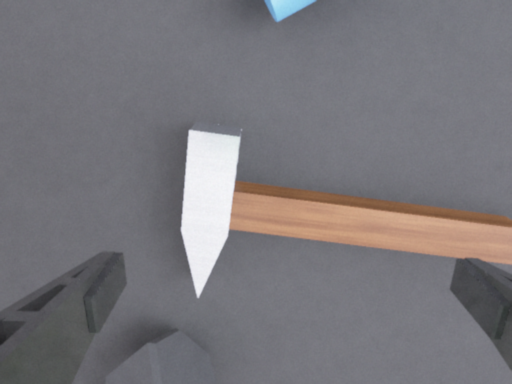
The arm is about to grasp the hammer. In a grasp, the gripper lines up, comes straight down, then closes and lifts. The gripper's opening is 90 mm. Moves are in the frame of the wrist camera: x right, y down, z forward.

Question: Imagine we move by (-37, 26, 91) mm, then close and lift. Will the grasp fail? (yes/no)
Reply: yes

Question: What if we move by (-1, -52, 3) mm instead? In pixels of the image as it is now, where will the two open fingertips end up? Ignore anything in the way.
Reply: (126, 83) and (443, 89)

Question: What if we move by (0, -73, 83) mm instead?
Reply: (183, 87) and (365, 91)

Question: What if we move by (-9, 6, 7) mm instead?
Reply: (104, 284) and (409, 289)

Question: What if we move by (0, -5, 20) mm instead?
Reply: (146, 239) and (421, 244)

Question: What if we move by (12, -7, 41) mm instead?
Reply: (193, 228) and (427, 232)

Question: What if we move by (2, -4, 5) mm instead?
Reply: (137, 251) and (448, 256)
